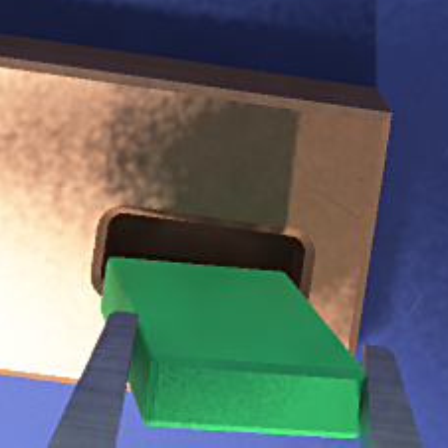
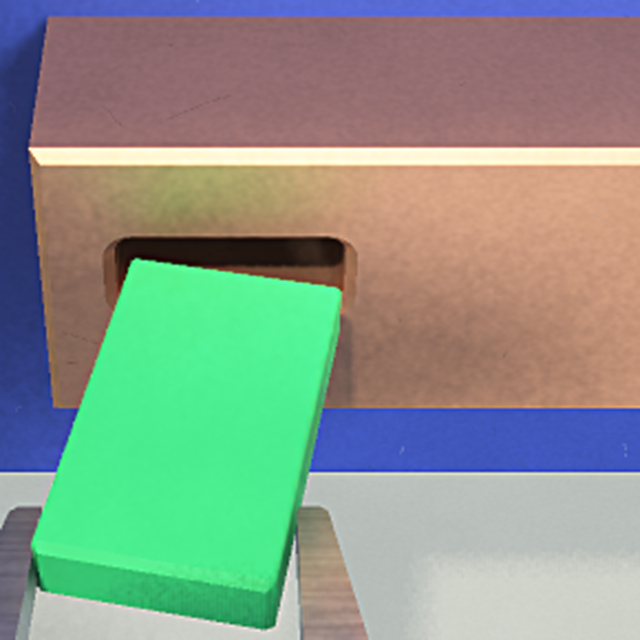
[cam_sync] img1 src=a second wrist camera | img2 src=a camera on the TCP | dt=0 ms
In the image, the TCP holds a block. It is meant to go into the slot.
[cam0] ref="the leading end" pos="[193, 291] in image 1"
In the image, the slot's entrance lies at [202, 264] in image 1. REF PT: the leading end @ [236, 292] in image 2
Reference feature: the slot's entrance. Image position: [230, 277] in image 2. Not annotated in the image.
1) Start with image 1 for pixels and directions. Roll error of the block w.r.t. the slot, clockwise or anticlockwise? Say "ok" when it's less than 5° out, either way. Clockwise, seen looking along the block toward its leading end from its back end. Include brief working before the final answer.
Across its leading end, its midline runs from [109, 284] to [275, 298]
Matched to the slot, that would run from [109, 284] to [275, 298]
So it's rolled about 0°
Answer: ok
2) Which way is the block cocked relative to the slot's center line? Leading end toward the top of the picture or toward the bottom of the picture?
Up
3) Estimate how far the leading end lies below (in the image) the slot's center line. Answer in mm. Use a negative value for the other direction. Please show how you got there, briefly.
Leading end at [193, 291], slot at [202, 264]
Gap along the axis ≈ 4.0 mm
Pushed straight in, it lands at [194, 281]
Its miss has a component of 16.9 px toward the bottom of the picture
Scale that way ≈ 8.87 px/mm
Offset = 16.9 / 8.87 = 1.9 mm
Answer: 1.9
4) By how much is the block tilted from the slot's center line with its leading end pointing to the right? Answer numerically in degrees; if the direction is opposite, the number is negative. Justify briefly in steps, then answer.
Leading end at [193, 291]
30 mm back along its center line: [249, 384]
If it were straight, that would be at [184, 378]
The difference has a component of 64.7 px to the right
At about 11.05 px/mm, that's 64.7 / 11.05 = 5.9 mm
Its back end leans asin(5.9 / 30) = 11° that way, so its leading end points to the left
Answer: -11
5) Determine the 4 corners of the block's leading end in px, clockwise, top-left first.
[112, 261], [279, 276], [272, 319], [105, 306]
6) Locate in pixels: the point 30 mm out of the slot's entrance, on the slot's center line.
[196, 344]
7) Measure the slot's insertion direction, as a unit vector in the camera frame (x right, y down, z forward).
[-0.05, -0.03, 1.00]
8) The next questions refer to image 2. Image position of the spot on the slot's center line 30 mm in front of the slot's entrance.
[228, 531]
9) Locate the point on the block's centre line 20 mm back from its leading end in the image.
[190, 455]
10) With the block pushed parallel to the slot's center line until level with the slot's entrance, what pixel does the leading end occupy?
[236, 262]
